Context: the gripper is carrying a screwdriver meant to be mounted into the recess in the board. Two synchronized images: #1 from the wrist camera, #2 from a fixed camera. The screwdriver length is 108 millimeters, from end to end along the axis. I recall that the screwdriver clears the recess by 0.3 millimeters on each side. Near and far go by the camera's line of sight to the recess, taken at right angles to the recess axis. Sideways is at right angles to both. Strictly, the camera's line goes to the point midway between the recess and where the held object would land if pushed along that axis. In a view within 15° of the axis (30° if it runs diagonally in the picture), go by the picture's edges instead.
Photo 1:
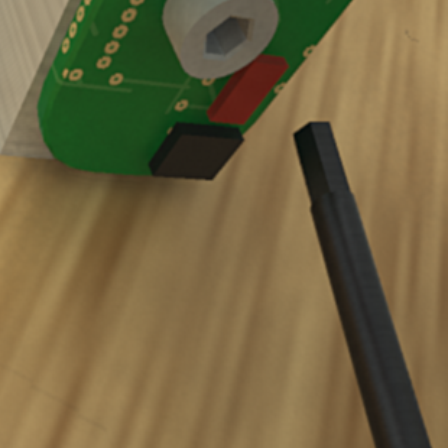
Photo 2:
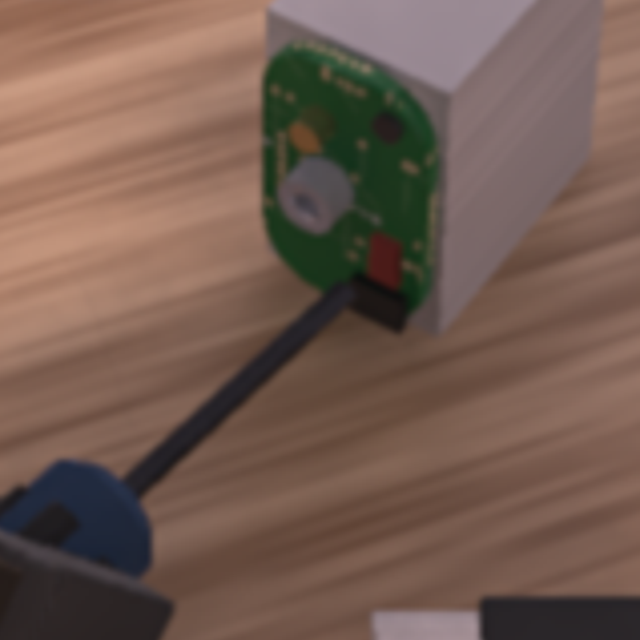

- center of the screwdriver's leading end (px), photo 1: (311, 131)
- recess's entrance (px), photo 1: (228, 39)
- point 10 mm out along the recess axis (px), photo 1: (262, 106)
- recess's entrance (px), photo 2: (304, 206)
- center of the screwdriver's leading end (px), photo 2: (347, 290)
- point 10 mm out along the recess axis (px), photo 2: (267, 246)
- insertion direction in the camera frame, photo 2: [0.55, -0.52, 0.65]
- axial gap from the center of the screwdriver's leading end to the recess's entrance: 6 mm
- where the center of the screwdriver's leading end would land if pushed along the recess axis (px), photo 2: (370, 263)
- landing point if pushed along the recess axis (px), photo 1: (289, 91)

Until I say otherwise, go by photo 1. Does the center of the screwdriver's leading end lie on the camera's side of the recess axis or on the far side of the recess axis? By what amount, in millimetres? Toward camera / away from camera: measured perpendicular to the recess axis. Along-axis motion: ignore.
far side, 13 mm

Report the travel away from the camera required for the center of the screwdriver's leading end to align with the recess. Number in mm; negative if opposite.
-13

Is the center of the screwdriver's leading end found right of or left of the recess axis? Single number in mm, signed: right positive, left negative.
3

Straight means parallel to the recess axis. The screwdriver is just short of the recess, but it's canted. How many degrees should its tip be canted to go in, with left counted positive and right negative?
+8.1°

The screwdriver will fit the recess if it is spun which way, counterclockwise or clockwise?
clockwise

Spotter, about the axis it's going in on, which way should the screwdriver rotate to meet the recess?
Clockwise
